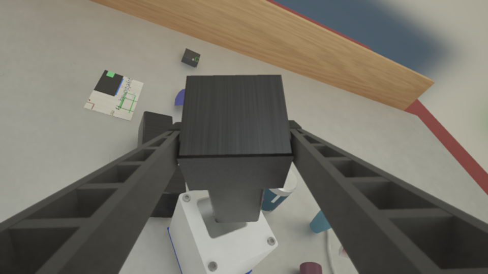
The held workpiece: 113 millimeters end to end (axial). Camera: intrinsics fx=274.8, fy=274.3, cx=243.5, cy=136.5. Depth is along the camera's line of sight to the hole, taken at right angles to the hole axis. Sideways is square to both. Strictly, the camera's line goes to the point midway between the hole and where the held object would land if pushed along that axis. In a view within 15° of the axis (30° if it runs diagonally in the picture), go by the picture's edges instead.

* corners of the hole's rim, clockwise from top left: (195, 200), (231, 190), (247, 225), (211, 238)
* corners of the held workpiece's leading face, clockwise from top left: (216, 183), (255, 182), (257, 220), (216, 222)
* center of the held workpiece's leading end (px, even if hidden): (236, 201)
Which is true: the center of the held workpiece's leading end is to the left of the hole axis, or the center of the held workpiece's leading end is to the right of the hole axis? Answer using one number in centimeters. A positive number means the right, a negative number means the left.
0.53
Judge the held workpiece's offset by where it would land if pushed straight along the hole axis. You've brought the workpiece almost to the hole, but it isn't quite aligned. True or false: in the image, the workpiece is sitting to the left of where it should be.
False
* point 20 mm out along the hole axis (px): (228, 201)
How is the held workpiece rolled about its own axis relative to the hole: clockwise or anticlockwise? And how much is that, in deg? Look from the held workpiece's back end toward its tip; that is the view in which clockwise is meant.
clockwise, 23.8°
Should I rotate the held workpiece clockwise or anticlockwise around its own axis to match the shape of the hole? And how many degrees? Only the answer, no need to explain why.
anticlockwise, 23.8°
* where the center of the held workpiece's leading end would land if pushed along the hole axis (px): (228, 214)
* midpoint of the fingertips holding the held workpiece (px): (235, 134)
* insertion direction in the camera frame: [-0.32, 0.64, 0.70]
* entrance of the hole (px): (221, 213)
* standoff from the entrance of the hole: 2.27 cm
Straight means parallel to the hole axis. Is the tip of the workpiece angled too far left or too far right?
Too far right
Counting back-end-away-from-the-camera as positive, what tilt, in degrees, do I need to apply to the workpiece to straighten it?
15.7 degrees
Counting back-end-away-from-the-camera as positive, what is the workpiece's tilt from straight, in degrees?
-15.7 degrees
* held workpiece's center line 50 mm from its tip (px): (236, 173)
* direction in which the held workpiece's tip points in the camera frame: [-0.02, 0.56, 0.83]
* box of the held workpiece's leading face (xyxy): [216, 182, 257, 222]
